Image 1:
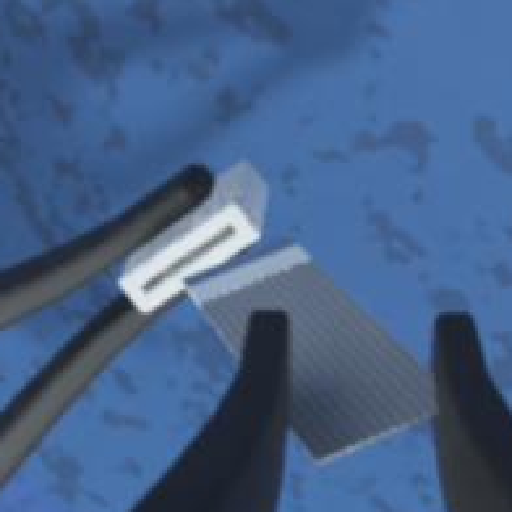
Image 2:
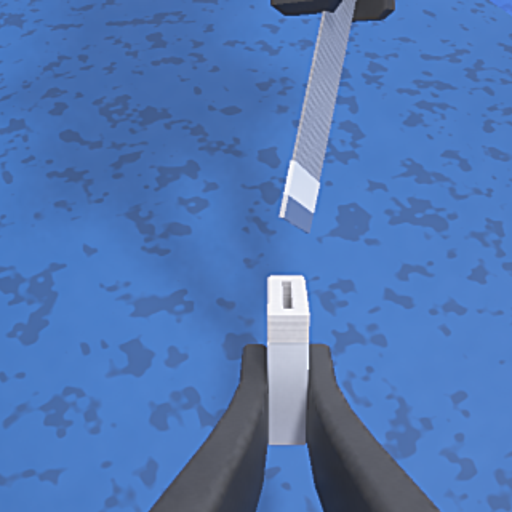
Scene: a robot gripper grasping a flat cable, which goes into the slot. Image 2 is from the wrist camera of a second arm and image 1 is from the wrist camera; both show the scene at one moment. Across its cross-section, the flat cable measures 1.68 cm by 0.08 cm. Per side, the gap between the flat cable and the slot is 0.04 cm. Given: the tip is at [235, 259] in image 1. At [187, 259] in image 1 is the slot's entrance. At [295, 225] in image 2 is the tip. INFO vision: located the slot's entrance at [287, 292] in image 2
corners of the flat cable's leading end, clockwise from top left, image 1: [180, 278], [288, 235], [289, 241], [182, 283]
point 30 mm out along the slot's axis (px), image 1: [160, 342]
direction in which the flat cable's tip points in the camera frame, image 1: [-0.36, -0.41, 0.84]
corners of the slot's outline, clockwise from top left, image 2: [281, 279], [290, 279], [293, 308], [282, 308]
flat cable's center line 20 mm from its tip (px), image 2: [316, 120]
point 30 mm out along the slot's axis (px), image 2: [288, 117]
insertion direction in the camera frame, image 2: [0.00, 0.91, 0.41]
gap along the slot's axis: 0.99 cm
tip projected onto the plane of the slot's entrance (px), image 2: [294, 278]
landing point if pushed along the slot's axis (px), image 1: [241, 235]

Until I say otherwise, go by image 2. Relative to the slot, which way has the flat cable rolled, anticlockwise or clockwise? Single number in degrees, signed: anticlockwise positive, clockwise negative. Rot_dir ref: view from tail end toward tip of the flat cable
-20

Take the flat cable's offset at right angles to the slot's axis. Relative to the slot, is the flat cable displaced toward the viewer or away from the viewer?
Away from the viewer

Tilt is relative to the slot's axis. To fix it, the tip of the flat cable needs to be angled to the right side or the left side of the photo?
It needs to be angled to the right side.

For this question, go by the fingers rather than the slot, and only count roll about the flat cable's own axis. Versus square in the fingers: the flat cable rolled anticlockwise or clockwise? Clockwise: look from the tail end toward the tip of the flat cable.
anticlockwise

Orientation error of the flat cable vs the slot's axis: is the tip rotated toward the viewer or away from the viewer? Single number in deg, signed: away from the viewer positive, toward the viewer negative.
-19

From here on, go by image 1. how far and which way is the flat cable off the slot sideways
6.8 mm right
